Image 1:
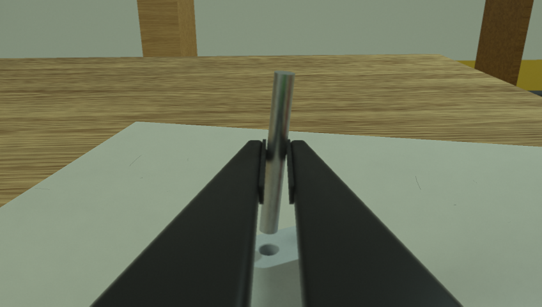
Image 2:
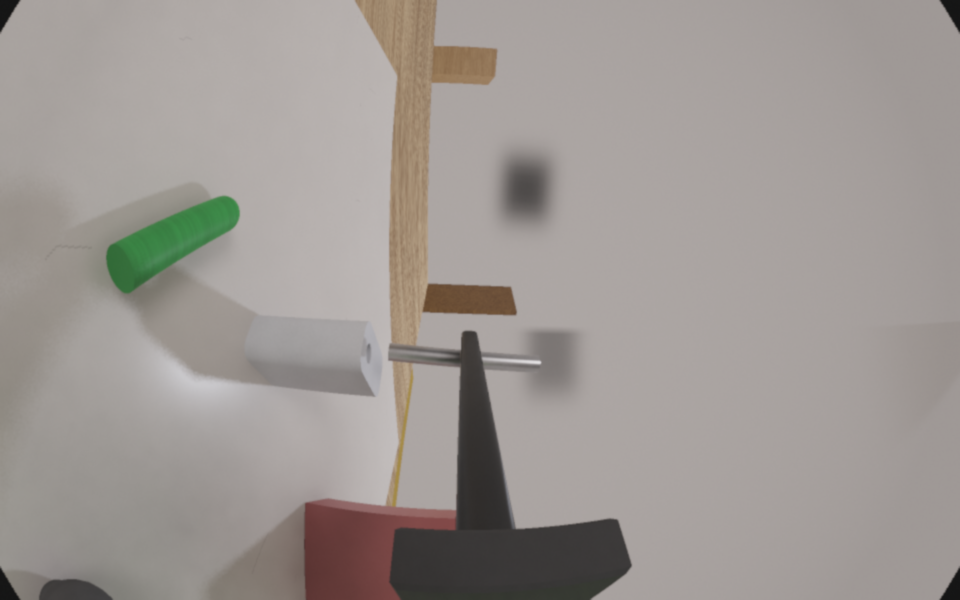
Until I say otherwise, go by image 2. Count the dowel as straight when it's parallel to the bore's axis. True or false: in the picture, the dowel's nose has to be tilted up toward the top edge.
False
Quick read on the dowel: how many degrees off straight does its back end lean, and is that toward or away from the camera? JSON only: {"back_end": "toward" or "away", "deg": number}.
{"back_end": "away", "deg": 5}
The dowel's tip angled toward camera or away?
toward
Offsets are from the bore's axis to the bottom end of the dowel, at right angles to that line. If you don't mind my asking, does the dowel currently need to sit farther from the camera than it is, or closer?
closer
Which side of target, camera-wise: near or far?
Far.
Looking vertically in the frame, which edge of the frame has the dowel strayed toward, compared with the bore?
The top edge
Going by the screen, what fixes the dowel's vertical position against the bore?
Bring it lower
